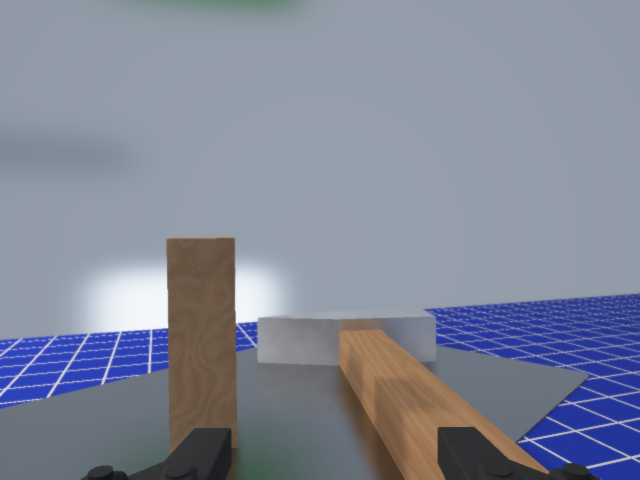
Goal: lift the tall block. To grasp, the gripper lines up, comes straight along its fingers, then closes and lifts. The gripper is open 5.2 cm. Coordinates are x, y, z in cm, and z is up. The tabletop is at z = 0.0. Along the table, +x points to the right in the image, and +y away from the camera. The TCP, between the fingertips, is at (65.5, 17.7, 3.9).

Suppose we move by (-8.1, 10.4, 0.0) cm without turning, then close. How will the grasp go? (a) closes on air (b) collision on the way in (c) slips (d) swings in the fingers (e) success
b

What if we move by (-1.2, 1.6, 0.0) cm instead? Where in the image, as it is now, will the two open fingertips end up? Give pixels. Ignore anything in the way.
(199, 420) and (380, 419)

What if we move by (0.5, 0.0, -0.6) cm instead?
(249, 470) and (455, 469)

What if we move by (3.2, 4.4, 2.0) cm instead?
(347, 330) and (497, 329)

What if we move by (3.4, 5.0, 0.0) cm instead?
(351, 381) and (496, 380)

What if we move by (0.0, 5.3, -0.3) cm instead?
(259, 388) and (400, 387)

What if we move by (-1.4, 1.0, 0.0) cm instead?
(188, 430) and (378, 429)
